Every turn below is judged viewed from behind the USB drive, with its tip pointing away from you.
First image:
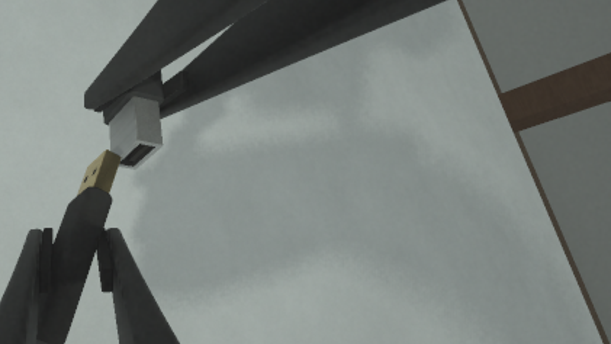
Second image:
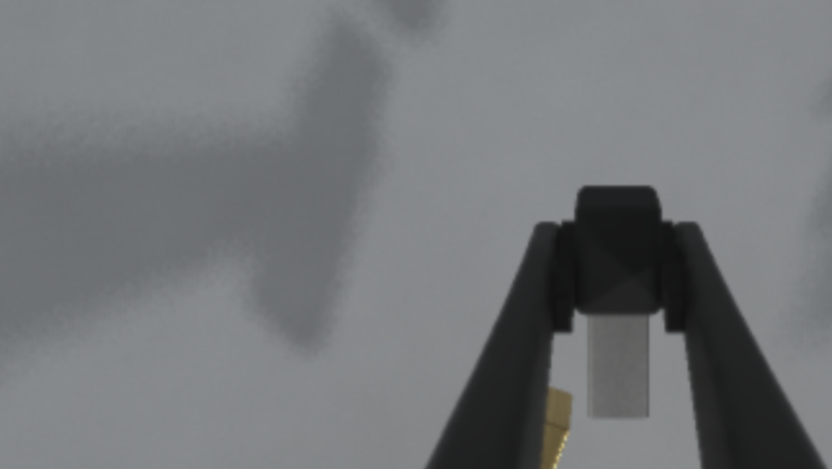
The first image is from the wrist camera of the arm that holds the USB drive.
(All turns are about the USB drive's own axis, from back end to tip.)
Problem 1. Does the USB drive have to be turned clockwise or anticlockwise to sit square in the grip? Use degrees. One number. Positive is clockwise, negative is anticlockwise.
-24

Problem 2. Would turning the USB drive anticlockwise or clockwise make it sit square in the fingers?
anticlockwise
